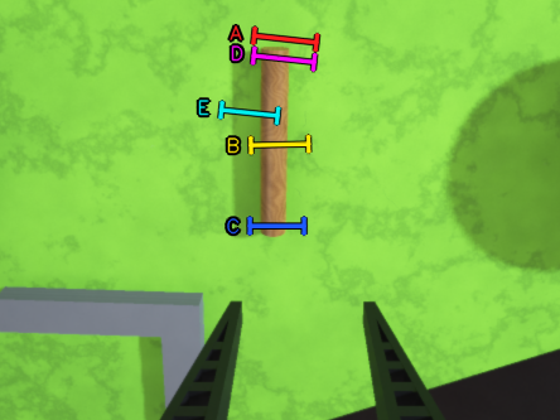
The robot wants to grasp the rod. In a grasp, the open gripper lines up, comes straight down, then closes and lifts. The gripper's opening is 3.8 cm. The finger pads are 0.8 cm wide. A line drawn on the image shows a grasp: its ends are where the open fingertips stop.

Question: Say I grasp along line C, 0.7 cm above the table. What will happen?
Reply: It's held firmly, and lifts cleanly.
